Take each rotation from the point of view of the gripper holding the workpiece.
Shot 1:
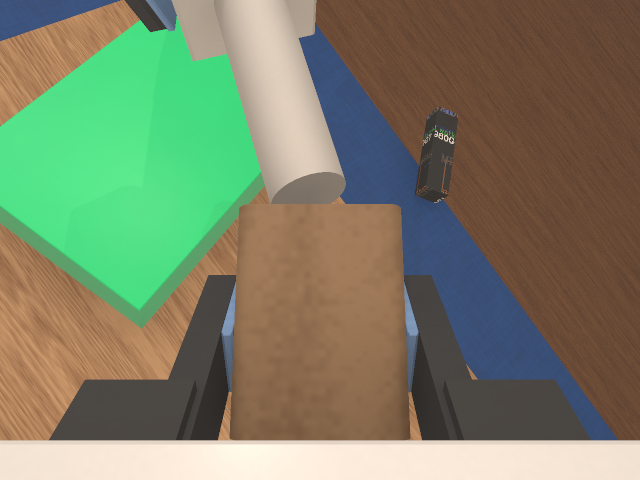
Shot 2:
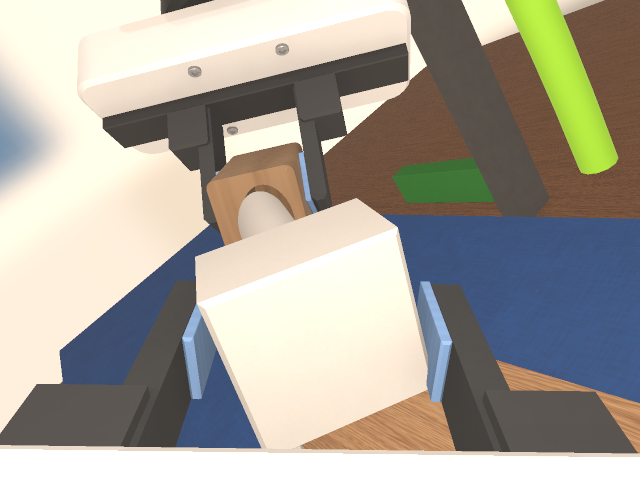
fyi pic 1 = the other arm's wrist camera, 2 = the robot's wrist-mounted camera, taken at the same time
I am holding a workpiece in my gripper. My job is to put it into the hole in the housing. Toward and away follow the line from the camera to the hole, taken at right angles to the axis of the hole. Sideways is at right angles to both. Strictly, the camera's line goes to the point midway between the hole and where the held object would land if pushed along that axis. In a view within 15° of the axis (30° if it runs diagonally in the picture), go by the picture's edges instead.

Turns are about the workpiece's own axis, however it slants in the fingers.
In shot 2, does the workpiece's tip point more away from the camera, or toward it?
away
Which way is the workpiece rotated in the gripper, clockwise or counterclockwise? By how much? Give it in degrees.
counterclockwise, 17°
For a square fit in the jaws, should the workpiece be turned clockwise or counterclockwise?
clockwise
